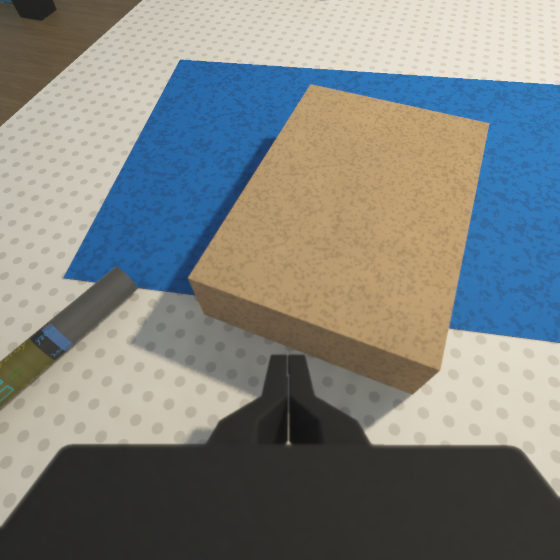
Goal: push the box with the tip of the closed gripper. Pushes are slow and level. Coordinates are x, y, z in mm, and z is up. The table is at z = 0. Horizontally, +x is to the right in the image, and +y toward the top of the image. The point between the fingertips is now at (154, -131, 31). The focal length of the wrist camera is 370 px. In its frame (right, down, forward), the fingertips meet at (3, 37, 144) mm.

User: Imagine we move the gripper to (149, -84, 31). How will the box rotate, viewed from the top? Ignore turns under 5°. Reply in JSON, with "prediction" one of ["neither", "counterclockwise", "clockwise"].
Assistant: {"prediction": "clockwise"}

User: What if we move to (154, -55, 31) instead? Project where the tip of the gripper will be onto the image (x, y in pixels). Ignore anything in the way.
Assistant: (286, 223)

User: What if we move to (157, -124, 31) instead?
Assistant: (293, 358)

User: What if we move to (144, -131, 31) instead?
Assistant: (262, 376)

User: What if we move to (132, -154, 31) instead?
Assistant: (225, 439)
